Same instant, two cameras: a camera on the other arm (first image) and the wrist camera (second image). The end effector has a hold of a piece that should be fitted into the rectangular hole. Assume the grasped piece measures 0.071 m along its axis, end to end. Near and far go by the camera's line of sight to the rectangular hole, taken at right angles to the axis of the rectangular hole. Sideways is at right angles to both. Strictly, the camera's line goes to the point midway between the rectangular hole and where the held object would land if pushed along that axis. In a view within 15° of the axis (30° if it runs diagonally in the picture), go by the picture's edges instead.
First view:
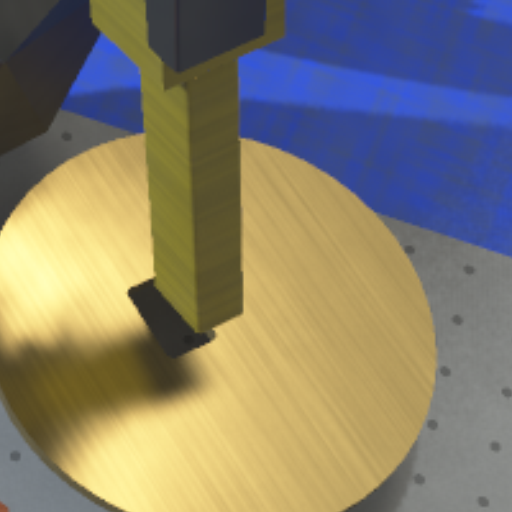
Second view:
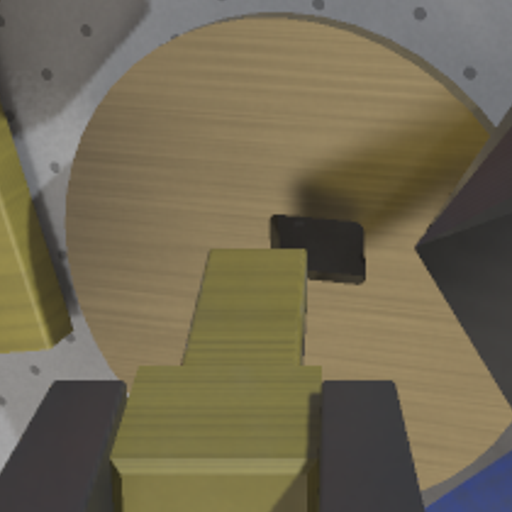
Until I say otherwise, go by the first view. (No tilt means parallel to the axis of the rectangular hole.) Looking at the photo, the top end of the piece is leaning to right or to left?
left

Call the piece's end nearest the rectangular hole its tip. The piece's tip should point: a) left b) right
a

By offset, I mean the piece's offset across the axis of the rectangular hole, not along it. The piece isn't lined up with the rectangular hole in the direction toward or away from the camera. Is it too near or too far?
Too near

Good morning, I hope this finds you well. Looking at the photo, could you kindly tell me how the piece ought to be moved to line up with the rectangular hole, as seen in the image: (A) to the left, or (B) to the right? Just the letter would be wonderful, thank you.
A

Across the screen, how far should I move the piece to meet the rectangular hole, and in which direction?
2.5 mm to the left

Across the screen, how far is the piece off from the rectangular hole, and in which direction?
2.5 mm to the right

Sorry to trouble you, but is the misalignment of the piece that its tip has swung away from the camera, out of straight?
No

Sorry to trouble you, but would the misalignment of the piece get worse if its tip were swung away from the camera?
No

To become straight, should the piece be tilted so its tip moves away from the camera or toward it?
It should be tilted so its tip moves away from the camera.
